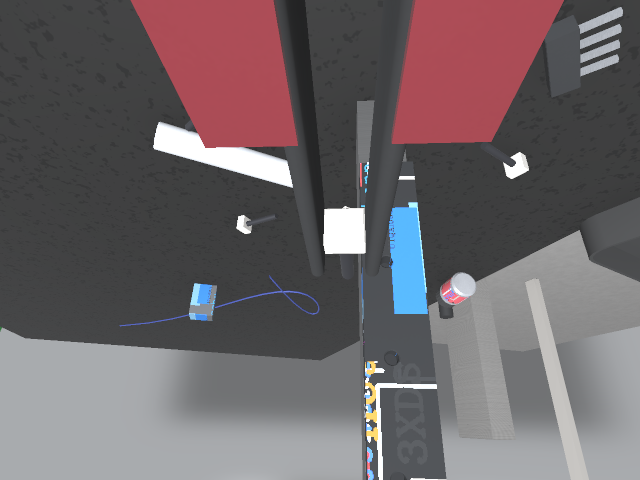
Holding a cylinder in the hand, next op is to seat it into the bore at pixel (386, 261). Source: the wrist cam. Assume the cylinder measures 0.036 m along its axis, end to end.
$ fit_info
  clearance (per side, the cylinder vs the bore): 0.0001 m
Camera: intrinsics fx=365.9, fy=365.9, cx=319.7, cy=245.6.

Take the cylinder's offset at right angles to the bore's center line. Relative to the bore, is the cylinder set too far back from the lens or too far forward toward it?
Too far forward toward the lens, 8 mm.
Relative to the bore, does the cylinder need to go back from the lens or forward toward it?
Back from the lens, 8 mm.
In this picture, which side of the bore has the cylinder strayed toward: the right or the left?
It has strayed toward the left.
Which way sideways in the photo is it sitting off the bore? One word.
left
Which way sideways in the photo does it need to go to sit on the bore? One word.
right
